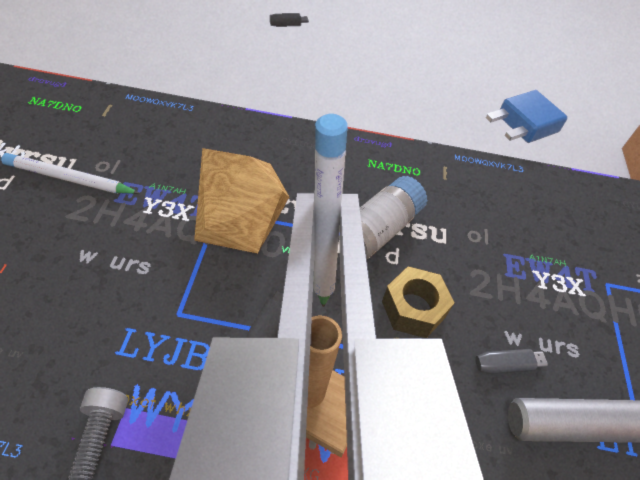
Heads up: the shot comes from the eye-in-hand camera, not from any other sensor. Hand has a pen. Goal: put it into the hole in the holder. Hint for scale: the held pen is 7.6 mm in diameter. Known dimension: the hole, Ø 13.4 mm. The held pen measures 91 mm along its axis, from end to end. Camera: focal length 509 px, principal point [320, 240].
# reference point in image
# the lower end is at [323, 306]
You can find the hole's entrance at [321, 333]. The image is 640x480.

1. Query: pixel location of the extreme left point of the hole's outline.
[304, 330]
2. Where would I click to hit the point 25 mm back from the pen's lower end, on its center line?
[324, 271]
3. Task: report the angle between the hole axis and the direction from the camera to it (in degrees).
27 degrees
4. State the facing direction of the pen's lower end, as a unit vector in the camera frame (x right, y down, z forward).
[-0.02, 0.58, 0.81]
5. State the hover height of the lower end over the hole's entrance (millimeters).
8.8 mm
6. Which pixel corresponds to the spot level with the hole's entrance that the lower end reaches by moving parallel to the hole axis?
[321, 317]
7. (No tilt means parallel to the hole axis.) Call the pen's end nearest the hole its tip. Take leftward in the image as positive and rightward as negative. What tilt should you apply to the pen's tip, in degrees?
4°
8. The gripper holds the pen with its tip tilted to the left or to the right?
The tip is tilted to the right.
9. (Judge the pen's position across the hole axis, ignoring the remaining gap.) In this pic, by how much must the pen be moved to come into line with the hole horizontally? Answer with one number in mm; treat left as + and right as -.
-1.3 mm
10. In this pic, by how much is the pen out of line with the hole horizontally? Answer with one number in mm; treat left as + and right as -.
+1.3 mm
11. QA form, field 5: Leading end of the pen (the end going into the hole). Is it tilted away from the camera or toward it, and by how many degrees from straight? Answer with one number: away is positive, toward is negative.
2°
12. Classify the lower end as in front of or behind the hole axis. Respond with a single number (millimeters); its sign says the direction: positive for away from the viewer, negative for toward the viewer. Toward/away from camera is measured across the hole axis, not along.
+7.0
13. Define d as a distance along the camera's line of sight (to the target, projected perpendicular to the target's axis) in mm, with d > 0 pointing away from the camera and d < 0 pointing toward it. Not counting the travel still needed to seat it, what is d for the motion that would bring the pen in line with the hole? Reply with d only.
-7.0
